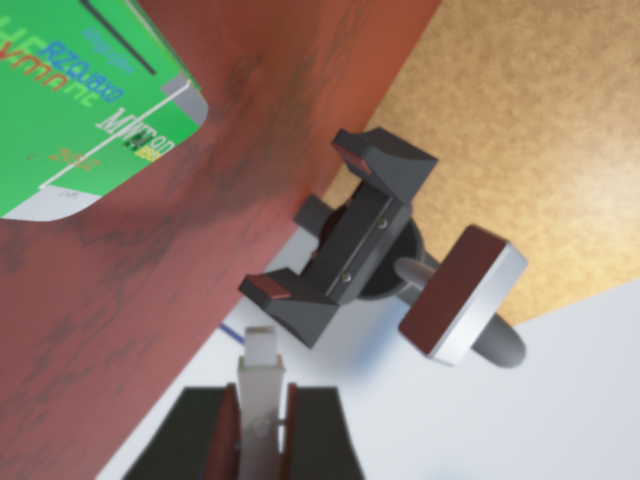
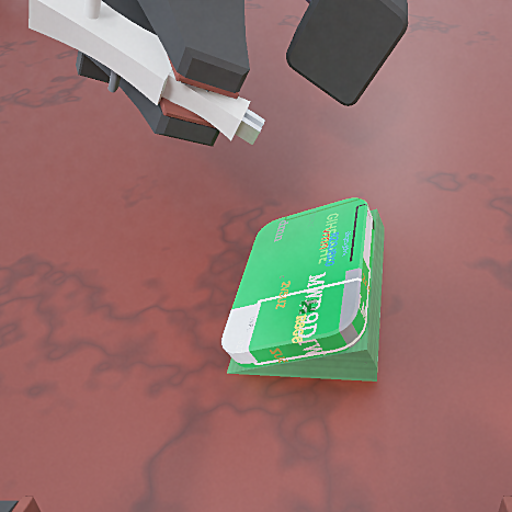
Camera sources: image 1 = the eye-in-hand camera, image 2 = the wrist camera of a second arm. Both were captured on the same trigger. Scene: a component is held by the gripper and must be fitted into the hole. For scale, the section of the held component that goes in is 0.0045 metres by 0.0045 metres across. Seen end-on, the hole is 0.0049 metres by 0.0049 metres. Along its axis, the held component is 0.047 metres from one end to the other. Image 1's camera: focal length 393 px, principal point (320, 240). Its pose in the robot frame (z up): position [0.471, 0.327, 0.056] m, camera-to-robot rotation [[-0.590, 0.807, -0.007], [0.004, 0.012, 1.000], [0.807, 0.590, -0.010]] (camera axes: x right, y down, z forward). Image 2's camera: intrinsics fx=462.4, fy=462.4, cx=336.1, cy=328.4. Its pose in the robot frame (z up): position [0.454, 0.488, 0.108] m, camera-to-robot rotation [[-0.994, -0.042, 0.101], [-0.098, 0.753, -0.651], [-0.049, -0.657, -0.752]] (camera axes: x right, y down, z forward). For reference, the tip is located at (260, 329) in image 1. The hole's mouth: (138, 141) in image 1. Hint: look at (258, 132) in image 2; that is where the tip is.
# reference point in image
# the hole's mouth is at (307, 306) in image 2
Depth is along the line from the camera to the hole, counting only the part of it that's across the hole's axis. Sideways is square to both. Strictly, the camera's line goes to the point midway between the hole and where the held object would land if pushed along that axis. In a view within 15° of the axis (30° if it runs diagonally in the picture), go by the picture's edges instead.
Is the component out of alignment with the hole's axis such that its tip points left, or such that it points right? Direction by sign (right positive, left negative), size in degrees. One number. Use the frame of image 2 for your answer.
+31
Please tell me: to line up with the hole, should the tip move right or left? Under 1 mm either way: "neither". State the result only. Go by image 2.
left
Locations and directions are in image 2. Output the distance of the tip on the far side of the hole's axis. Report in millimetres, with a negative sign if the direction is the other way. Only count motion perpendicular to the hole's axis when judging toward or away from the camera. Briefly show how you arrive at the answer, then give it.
Image 2: tip at (258, 132), hole at (307, 306)
Image 1: tip at (260, 329), hole at (138, 141)
Let g be the gap along the axis, d the offset away from image 2's camera, and s the offset to the right in image 2
s ≈ 11.0 mm
In image 2 it looks 41.0 mm out along the axis: 0.78 g + 0.62 d - 0.03 s = 41.0
In image 1 it looks 29.6 mm out along the axis: 0.9 g - 0.33 d - 0.27 s = 29.6
Solving: g = 41.5 mm, d = 14.5 mm
So: +14.5
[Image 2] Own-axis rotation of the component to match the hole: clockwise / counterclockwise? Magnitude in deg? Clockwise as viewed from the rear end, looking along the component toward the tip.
counterclockwise, 9°
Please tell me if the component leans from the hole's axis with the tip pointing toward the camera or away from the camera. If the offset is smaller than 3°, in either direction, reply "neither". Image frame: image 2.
toward
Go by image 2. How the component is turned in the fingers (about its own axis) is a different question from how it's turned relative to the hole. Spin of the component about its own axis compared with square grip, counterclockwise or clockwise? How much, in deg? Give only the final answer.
clockwise, 9°
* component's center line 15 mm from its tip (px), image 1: (260, 433)
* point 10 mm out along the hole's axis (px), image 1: (168, 184)
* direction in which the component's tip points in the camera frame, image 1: [0.00, -1.00, 0.00]
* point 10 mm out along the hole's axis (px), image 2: (291, 280)
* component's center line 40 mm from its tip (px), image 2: (84, 21)
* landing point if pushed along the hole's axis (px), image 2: (326, 260)
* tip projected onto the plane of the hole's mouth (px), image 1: (100, 96)
